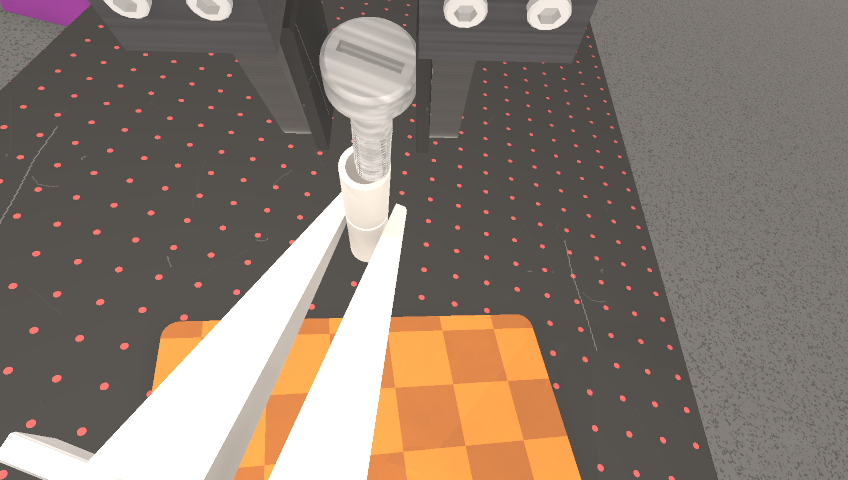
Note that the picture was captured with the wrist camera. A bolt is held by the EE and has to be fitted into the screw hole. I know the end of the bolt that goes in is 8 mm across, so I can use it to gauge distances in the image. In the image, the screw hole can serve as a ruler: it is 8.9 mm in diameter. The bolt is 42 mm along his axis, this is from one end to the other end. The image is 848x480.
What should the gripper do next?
Swing the bolt's back end 4° away from the viewer, pivoting on its tip. Shift the bolt 1.8 mm to the left. Then push it straight in.
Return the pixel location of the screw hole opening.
[364, 166]
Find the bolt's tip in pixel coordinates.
[372, 165]
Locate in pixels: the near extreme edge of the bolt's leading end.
[373, 181]
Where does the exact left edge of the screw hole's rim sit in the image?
[345, 166]
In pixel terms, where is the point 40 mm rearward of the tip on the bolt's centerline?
[370, 63]
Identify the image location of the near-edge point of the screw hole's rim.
[365, 184]
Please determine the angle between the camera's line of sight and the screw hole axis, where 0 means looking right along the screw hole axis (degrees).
26°
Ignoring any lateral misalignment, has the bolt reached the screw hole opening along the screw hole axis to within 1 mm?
Yes
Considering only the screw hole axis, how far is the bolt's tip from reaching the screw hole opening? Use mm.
0.4 mm
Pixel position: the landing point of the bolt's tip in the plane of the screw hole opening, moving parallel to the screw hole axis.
[372, 166]
